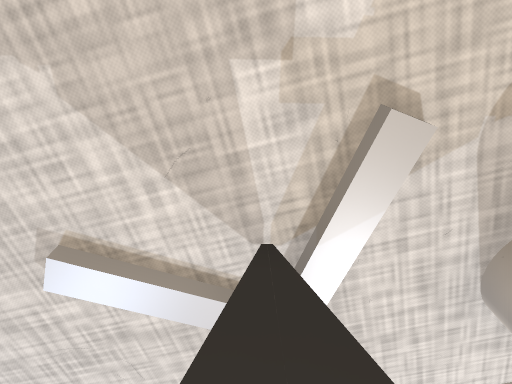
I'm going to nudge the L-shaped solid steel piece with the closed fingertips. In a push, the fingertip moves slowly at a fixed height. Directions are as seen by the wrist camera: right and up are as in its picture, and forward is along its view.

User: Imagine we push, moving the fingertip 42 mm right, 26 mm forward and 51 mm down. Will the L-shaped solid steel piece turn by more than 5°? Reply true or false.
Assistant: true

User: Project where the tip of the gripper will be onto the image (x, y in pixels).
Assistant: (335, 330)
